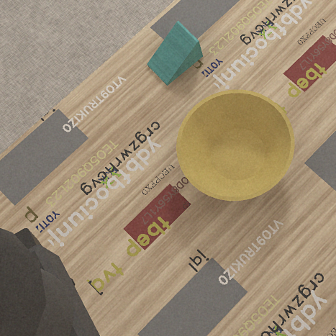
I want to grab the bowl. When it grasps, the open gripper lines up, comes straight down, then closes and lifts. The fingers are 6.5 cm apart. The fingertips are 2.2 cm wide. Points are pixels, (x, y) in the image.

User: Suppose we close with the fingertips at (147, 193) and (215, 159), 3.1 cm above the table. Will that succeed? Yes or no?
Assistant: No
